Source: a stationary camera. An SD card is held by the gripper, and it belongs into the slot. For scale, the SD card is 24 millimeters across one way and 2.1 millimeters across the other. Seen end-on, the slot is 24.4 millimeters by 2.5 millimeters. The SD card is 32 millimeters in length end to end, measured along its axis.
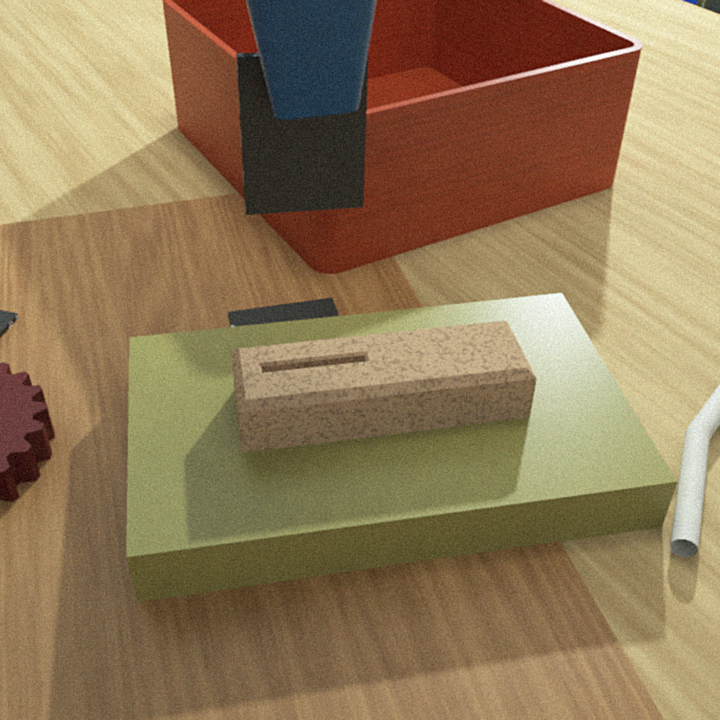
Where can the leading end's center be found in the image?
(304, 209)
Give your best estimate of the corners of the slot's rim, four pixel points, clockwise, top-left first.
(260, 364), (364, 353), (366, 359), (261, 371)
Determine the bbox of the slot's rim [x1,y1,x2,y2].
[260, 353, 366, 371]
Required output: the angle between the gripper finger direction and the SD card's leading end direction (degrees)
5 degrees
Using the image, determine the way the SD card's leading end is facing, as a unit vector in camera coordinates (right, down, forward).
[-0.03, 0.79, 0.62]
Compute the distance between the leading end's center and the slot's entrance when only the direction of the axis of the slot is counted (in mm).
40.5 mm
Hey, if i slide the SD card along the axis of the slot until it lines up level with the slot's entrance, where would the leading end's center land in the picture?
(309, 362)
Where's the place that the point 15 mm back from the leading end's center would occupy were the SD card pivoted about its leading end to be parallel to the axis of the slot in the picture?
(302, 140)
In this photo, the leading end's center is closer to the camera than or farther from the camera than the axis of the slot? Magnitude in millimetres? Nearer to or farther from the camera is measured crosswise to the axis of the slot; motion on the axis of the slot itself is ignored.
Closer, 0.3 mm
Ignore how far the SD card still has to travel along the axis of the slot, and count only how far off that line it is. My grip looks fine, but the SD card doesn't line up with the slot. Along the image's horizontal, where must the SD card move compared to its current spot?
To the right of it.
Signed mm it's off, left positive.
1.0 mm
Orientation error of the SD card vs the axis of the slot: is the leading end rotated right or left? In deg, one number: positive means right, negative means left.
-1
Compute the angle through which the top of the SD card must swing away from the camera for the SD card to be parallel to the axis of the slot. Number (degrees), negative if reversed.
-1
